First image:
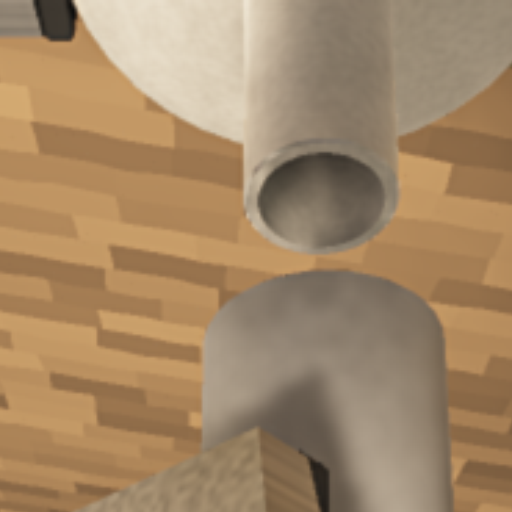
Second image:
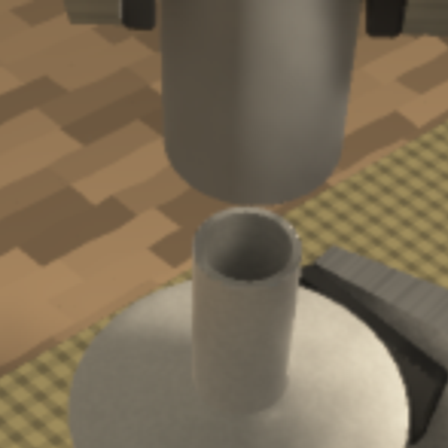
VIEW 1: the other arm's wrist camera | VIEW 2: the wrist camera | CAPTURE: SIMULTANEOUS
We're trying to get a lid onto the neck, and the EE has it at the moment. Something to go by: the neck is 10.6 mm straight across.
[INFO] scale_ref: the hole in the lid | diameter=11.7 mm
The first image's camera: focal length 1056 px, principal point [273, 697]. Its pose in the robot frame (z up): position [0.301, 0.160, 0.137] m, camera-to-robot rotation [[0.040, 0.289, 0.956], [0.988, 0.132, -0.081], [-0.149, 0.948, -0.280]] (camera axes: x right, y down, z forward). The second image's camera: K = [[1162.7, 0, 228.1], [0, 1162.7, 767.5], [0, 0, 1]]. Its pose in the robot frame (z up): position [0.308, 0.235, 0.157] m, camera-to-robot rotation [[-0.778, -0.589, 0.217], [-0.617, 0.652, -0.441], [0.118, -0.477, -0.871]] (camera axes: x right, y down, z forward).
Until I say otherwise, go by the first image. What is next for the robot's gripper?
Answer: It's lined up and straight, so push it straight on.
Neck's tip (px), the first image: [321, 202]
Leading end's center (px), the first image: [323, 347]
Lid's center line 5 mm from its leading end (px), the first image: [324, 415]
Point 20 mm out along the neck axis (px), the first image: [325, 465]
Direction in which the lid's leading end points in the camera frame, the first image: [0.00, -0.96, 0.29]
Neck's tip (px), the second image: [247, 246]
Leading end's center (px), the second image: [252, 142]
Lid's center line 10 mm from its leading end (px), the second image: [258, 31]
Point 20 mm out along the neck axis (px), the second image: [257, 48]
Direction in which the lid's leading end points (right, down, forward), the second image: [-0.03, 0.37, 0.93]
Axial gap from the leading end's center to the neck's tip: 11.4 mm
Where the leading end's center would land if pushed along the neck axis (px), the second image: [247, 246]
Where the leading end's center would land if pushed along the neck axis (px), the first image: [321, 202]
